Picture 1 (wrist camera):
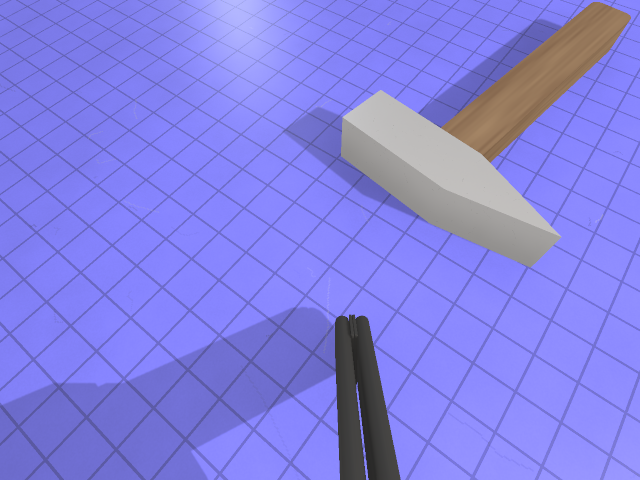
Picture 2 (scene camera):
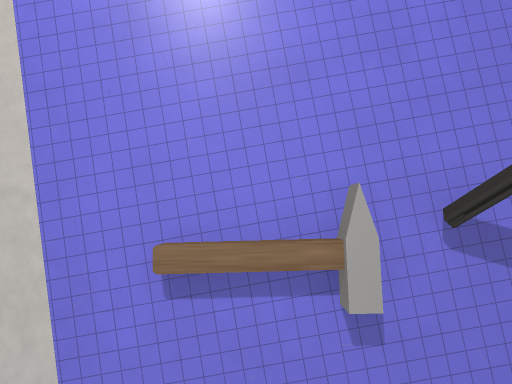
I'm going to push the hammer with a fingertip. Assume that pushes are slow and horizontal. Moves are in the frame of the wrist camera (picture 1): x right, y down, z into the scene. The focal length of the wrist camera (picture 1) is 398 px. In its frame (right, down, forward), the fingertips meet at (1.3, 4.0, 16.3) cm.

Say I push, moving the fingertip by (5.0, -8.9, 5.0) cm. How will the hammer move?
It slides along with almost no turn.

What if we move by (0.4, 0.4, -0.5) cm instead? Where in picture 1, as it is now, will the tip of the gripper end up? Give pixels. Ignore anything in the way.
(362, 351)
